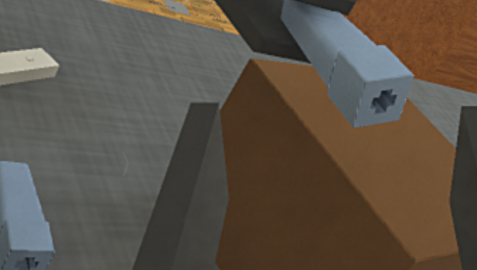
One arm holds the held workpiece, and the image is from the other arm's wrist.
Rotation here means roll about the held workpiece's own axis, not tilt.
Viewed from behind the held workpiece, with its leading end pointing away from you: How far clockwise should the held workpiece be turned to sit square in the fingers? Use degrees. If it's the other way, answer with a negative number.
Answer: -20
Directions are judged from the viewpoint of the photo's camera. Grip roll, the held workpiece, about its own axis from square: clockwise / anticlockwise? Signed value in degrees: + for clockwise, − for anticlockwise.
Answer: -20
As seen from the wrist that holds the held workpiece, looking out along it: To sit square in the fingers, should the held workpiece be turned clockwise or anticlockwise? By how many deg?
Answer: 20 degrees anticlockwise
